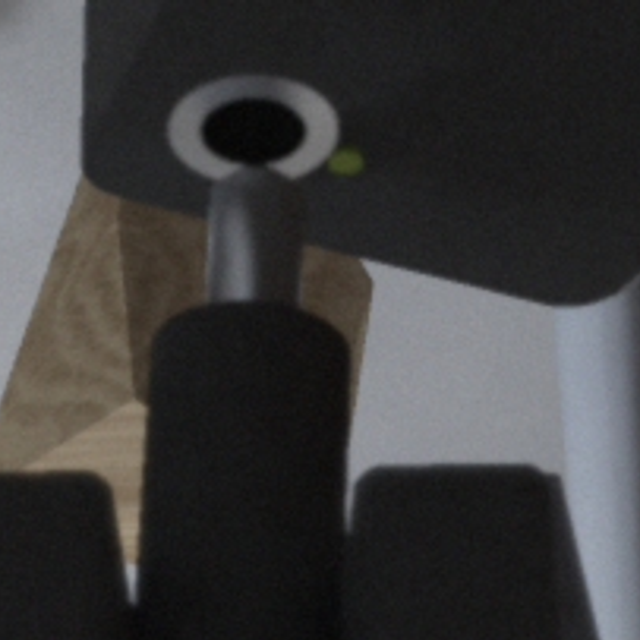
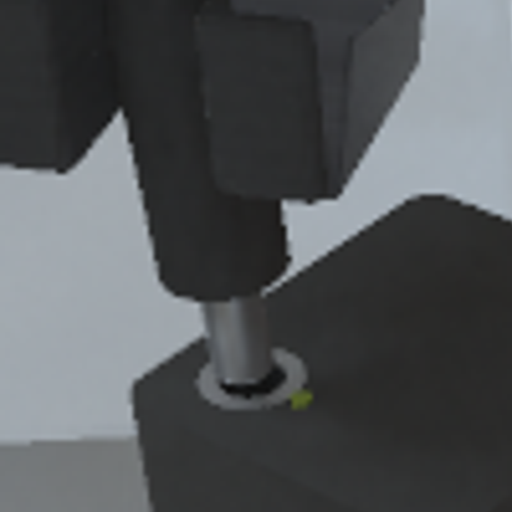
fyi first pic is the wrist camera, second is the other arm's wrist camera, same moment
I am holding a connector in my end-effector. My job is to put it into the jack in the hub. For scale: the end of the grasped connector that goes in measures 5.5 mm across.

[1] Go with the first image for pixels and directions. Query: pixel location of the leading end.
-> (259, 185)
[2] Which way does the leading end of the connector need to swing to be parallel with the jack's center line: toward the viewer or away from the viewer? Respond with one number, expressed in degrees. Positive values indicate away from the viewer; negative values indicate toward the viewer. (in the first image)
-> 0.1
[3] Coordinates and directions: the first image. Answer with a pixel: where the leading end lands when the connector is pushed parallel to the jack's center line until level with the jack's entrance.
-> (258, 155)
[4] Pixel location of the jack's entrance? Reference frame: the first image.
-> (253, 131)
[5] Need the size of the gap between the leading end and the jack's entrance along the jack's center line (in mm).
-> 2.1
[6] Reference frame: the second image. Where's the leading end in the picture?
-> (245, 373)
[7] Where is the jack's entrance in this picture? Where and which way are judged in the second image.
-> (252, 378)
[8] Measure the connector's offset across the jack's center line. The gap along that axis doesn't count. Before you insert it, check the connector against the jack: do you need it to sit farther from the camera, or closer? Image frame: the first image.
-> Closer
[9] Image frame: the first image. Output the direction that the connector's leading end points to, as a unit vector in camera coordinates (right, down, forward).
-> [0.04, -0.96, 0.28]
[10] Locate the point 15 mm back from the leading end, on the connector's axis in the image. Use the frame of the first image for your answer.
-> (247, 418)
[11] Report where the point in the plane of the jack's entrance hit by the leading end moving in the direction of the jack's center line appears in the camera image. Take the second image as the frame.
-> (247, 392)
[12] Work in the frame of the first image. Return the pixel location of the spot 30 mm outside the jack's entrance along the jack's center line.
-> (256, 622)
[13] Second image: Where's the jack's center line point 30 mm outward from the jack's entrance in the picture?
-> (210, 71)
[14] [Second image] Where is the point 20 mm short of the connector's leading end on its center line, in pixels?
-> (206, 171)
